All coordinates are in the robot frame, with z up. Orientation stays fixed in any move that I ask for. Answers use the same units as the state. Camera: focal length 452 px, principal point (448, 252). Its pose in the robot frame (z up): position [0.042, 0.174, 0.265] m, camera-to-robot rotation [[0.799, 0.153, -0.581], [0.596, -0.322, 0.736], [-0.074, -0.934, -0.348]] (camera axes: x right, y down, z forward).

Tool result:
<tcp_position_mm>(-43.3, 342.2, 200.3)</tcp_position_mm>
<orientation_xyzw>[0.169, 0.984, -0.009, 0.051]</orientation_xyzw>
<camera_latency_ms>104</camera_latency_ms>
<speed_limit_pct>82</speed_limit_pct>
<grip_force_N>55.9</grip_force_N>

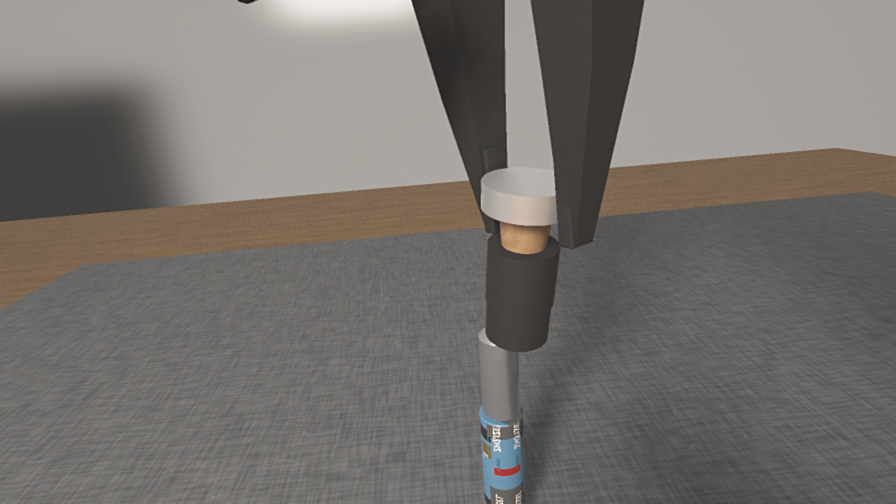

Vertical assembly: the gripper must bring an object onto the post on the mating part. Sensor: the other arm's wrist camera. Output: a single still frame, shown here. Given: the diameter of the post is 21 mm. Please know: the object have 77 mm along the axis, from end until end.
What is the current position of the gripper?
(-43.3, 342.2, 200.3)

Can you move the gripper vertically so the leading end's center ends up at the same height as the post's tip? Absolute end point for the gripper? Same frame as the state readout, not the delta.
(-43.3, 342.2, 192.7)
